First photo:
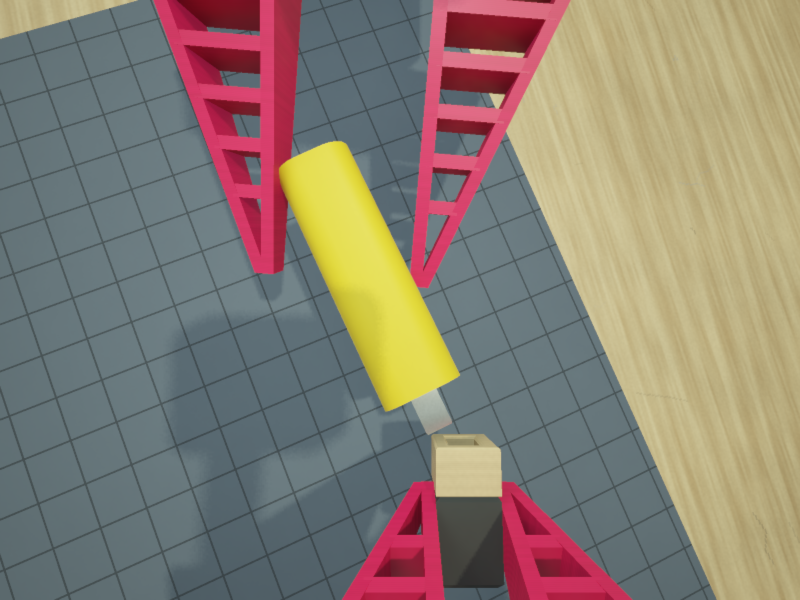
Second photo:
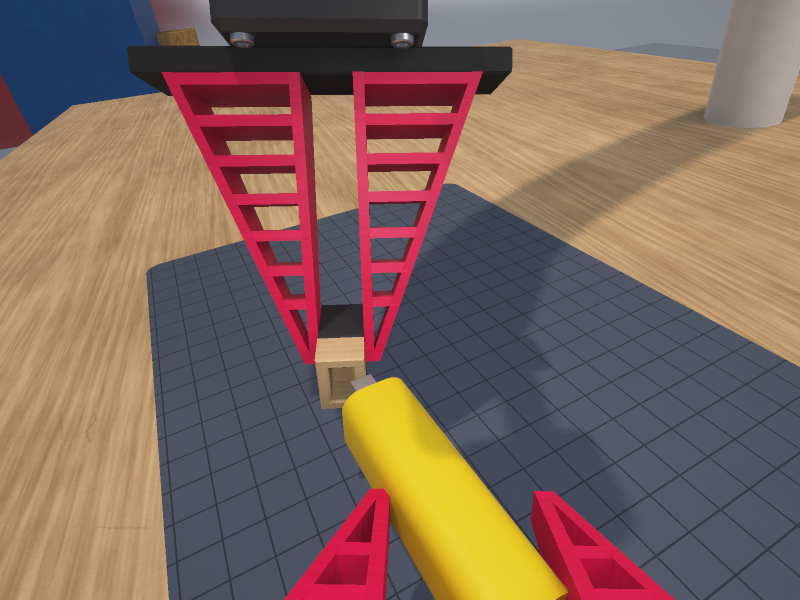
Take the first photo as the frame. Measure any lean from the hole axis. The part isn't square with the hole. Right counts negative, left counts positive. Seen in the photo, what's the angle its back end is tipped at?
26°
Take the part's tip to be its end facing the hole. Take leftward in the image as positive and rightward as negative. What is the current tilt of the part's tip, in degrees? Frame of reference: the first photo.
-26°
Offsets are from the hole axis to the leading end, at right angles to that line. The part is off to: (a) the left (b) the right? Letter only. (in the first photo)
a
